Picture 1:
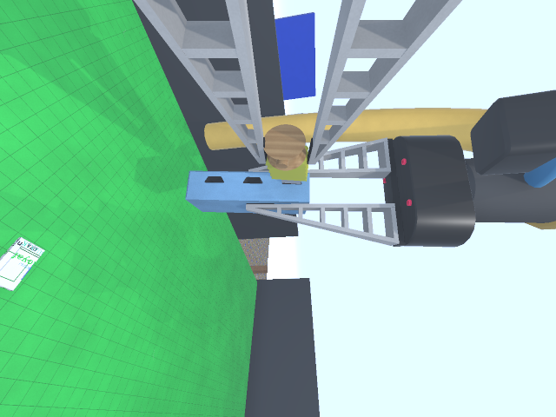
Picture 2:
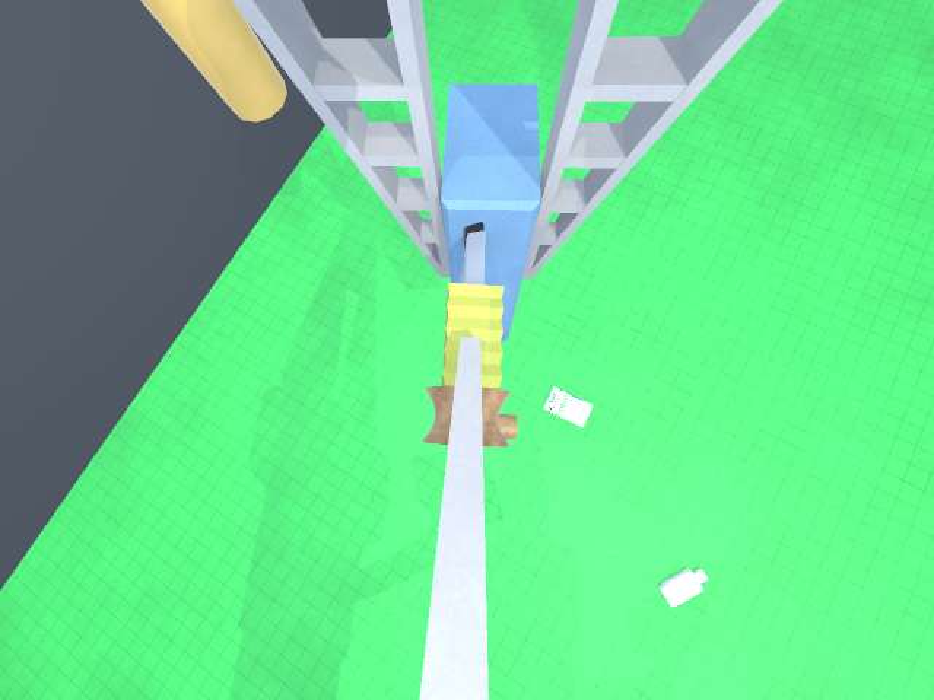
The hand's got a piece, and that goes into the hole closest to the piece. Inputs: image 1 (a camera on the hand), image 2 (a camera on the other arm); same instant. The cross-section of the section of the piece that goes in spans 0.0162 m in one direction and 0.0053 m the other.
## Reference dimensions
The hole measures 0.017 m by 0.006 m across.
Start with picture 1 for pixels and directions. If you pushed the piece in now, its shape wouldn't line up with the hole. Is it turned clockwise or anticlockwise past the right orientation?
It's turned clockwise past it.
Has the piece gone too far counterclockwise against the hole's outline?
No
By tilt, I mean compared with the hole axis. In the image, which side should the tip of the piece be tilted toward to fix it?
Left
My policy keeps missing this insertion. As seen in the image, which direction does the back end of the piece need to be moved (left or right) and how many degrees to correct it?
Right, 7.1 degrees
